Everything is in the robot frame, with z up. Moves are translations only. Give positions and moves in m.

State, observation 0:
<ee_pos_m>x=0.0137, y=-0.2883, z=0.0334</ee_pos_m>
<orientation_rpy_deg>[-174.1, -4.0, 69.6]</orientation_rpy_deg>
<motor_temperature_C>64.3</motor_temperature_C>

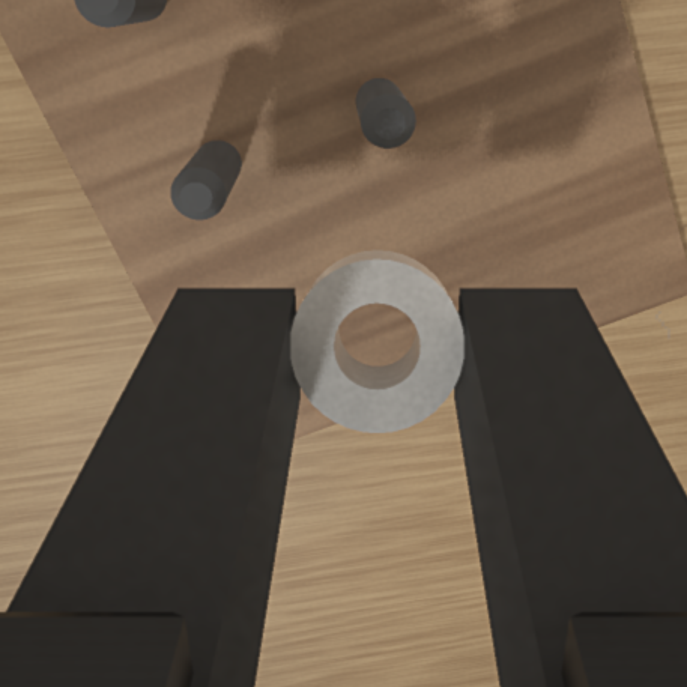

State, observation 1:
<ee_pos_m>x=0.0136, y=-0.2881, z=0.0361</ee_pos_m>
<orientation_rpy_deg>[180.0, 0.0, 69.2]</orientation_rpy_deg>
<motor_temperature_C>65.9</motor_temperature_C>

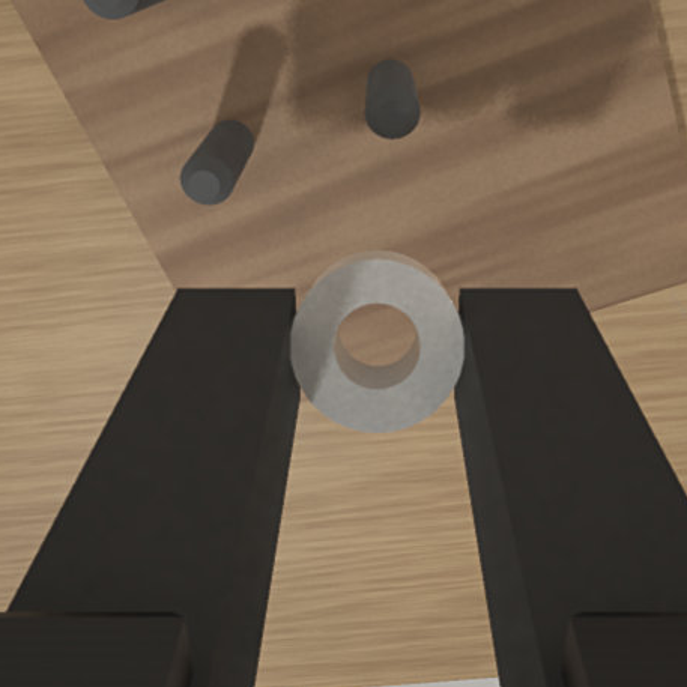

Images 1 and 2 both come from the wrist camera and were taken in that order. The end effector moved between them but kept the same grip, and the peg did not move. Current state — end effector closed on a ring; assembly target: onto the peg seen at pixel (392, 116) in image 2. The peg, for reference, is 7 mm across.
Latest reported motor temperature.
65.9 C
